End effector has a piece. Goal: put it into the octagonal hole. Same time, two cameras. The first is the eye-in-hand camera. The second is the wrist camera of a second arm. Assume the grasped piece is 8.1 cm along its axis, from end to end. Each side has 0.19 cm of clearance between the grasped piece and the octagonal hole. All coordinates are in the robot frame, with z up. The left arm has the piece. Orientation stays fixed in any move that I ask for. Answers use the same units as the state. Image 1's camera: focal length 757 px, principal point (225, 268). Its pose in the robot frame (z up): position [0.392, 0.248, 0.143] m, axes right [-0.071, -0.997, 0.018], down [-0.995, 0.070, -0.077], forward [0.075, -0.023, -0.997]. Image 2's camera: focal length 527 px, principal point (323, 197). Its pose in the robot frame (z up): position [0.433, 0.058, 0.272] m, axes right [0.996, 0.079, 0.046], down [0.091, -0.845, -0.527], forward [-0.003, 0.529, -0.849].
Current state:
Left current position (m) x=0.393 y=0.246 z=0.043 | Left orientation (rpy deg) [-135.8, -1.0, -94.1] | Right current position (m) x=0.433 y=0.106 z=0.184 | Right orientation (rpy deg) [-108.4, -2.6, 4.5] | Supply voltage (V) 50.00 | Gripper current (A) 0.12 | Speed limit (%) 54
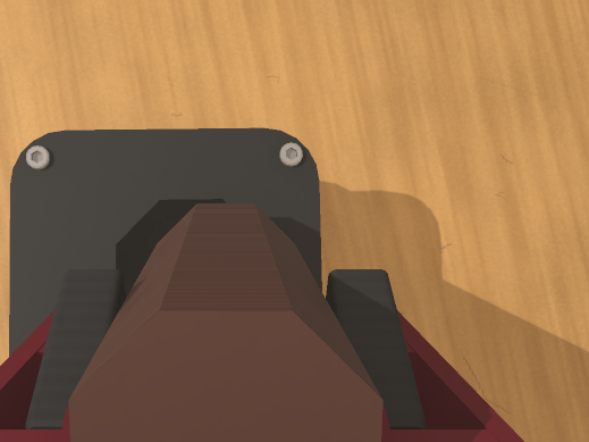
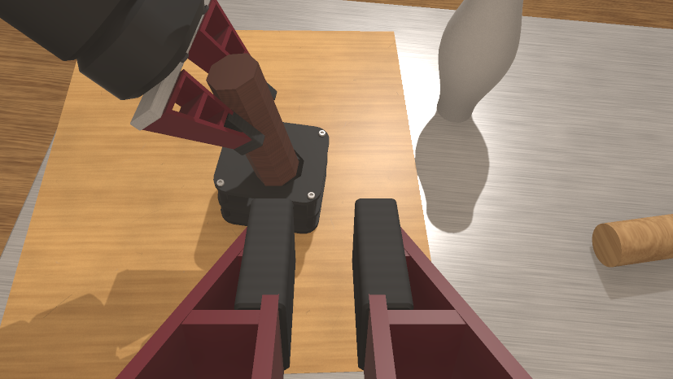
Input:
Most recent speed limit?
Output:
54%
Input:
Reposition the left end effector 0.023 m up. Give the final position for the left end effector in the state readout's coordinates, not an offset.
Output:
x=0.393 y=0.246 z=0.066
